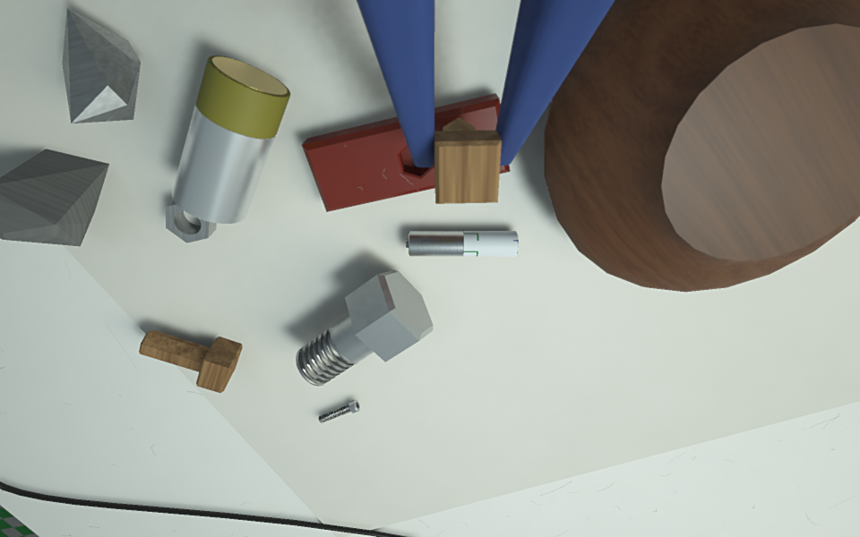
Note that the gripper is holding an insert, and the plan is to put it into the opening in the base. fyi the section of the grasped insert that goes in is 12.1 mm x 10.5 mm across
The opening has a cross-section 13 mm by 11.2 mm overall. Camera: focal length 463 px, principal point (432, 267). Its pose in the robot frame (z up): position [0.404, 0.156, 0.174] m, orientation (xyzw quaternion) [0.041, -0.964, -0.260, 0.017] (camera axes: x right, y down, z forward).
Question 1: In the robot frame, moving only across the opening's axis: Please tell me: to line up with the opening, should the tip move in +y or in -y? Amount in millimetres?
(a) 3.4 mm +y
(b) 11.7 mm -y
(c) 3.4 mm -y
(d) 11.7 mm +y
d
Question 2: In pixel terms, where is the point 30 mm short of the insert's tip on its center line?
(464, 162)
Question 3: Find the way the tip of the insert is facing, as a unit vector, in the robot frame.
[0.00, 0.00, -1.00]
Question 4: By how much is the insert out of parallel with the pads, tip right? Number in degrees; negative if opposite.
0
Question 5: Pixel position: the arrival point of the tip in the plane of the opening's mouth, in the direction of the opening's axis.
(457, 130)
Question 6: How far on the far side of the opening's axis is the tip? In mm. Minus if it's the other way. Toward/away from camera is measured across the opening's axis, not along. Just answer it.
-9.3
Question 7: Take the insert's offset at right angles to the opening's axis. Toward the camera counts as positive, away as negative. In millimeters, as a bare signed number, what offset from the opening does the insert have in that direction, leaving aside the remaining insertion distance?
9.3
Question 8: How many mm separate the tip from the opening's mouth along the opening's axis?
6.3 mm
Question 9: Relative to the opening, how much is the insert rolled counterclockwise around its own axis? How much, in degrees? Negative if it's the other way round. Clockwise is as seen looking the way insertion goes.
-12
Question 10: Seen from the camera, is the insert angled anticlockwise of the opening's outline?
No
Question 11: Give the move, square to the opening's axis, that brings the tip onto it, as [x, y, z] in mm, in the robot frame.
[13.5, 11.7, 0.0]
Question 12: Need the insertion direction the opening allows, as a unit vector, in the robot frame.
[0.00, 0.00, -1.00]
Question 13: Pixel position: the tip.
(458, 135)
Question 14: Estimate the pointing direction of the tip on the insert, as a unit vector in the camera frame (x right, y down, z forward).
[-0.01, -0.50, 0.86]
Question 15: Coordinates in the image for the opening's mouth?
(416, 160)
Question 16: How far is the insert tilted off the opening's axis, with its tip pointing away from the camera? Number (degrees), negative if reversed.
0
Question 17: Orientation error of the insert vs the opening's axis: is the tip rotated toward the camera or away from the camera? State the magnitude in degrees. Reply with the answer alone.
0 degrees
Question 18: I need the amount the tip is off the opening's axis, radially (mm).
17.8 mm
